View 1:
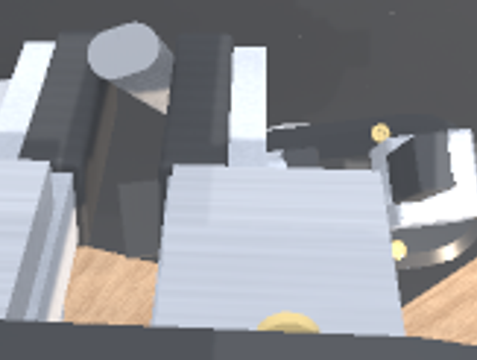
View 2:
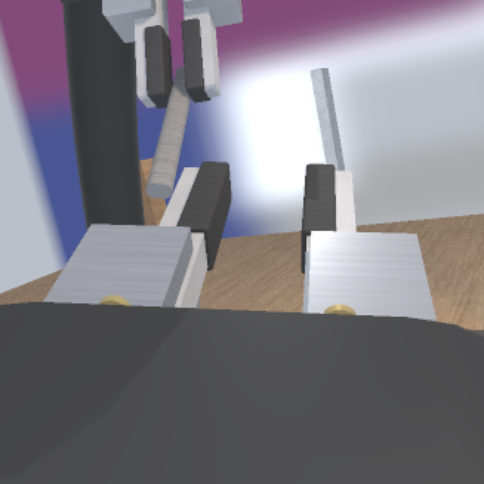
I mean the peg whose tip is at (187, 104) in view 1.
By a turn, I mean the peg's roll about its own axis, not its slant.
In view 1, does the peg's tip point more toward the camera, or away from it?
Away

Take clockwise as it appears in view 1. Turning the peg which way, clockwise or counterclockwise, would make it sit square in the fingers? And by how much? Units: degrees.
Clockwise, 19 deg

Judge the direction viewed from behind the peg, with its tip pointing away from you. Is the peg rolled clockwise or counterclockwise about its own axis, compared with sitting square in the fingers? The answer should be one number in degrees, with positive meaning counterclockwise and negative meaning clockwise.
19
